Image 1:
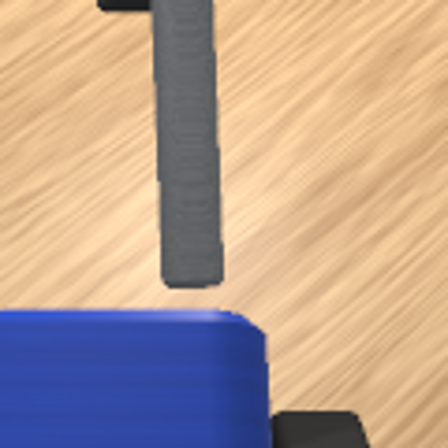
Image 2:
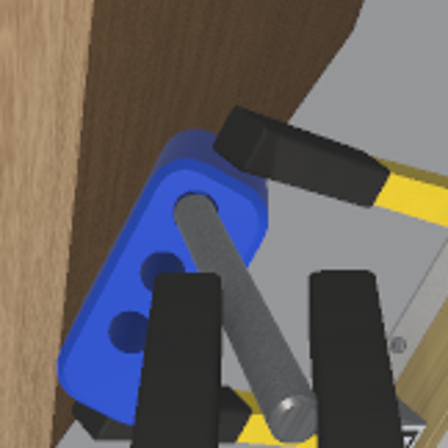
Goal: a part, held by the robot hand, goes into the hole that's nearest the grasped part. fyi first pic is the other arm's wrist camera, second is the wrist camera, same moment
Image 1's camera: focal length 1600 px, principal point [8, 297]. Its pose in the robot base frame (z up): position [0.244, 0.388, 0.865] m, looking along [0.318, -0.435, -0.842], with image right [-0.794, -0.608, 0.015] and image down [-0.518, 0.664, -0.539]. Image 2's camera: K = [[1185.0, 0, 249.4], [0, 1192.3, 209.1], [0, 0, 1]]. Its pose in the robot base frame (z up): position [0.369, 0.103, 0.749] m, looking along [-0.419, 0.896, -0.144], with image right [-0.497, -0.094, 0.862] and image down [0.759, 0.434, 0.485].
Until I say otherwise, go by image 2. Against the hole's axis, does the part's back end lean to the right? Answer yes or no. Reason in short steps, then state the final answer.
Tip at [193, 211]
50 mm back along its center line: [262, 351]
If it were straight, that would be at [173, 299]
The difference has a component of 88.0 px to the right
At about 7.21 px/mm, that's 88.0 / 7.21 = 12.2 mm
Its back end leans asin(12.2 / 50) = 14° that way, so its tip points to the left
Final answer: Yes

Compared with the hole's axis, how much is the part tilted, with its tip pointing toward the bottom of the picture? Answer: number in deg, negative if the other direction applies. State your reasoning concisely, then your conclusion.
Tip at [193, 211]
50 mm back along its center line: [262, 351]
If it were straight, that would be at [173, 299]
The difference has a component of 57.3 px toward the bottom of the picture
At about 6.87 px/mm, that's 57.3 / 6.87 = 8.3 mm
Its back end leans asin(8.3 / 50) = 10° that way, so its tip points toward the top of the picture
Final answer: -10

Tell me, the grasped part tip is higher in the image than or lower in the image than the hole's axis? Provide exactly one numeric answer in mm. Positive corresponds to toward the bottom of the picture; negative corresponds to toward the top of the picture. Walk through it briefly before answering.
Tip at [193, 211], hole at [195, 212]
Gap along the axis ≈ 6.7 mm
Pushed straight in, it lands at [195, 202]
Its miss has a component of 10.2 px toward the top of the picture
Scale that way ≈ 5.32 px/mm
Offset = 10.2 / 5.32 = 1.9 mm
Final answer: -1.9

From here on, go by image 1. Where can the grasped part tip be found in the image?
[193, 287]

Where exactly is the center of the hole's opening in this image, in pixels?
[181, 340]

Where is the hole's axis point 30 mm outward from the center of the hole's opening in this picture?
[172, 101]

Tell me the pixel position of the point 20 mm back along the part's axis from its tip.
[186, 116]

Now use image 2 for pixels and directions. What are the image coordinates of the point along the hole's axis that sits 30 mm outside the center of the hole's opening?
[185, 258]

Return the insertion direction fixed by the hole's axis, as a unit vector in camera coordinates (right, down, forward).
[0.01, -0.24, 0.97]

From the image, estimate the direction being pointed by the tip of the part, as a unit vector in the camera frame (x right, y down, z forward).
[-0.24, -0.39, 0.89]

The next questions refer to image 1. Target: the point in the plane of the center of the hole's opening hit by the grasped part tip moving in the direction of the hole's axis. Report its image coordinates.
[195, 343]

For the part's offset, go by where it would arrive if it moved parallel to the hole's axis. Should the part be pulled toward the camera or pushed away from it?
pulled
